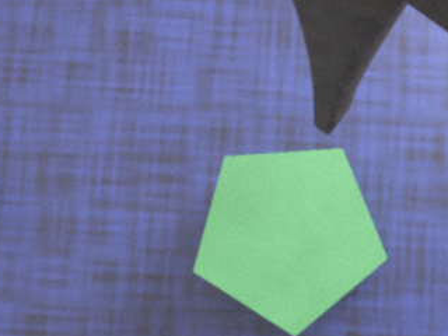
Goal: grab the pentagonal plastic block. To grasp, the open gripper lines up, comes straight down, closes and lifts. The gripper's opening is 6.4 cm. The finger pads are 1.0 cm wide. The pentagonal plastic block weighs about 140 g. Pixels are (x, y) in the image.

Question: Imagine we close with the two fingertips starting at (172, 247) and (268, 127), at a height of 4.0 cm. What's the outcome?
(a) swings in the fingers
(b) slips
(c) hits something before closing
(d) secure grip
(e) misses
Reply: e
